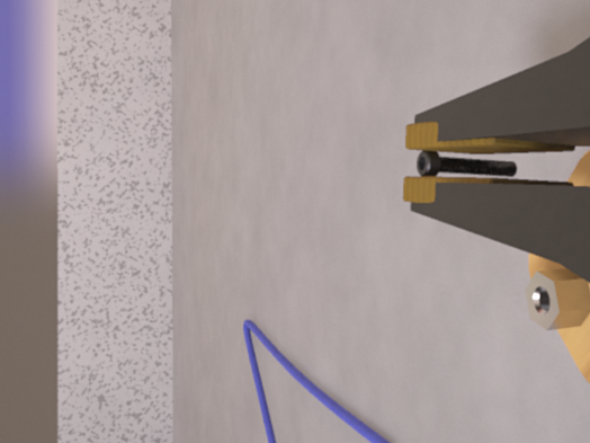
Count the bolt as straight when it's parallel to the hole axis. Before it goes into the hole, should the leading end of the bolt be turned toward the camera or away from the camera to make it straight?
toward
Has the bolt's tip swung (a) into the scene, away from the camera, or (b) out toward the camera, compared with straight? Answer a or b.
a
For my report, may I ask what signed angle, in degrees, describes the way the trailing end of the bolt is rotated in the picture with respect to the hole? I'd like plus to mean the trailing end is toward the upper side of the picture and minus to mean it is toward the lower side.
+3°
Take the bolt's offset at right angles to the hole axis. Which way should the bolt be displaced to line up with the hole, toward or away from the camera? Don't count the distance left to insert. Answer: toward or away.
toward
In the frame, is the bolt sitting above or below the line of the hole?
Above
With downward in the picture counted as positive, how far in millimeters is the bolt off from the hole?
-32.3 mm
